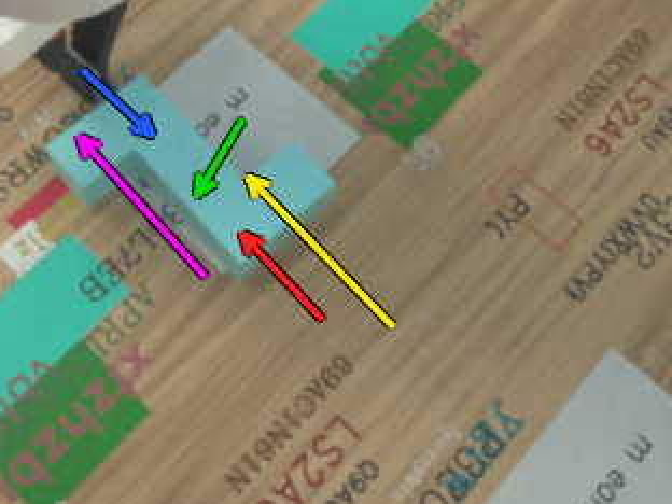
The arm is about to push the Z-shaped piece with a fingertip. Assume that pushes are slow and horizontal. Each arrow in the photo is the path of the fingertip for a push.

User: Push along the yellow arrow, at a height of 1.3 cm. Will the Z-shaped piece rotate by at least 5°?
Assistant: Yes.
